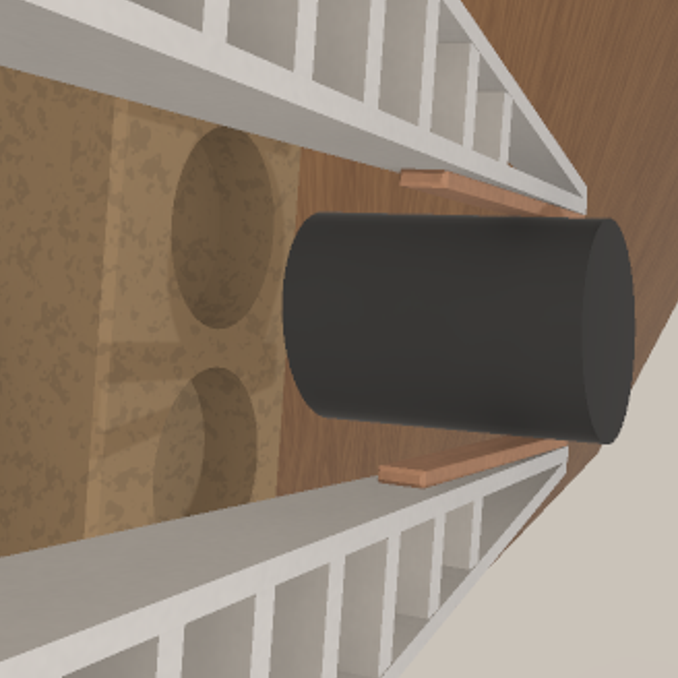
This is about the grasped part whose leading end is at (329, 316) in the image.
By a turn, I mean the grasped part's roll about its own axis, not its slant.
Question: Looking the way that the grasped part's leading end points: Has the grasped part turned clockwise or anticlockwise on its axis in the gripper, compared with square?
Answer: Anticlockwise
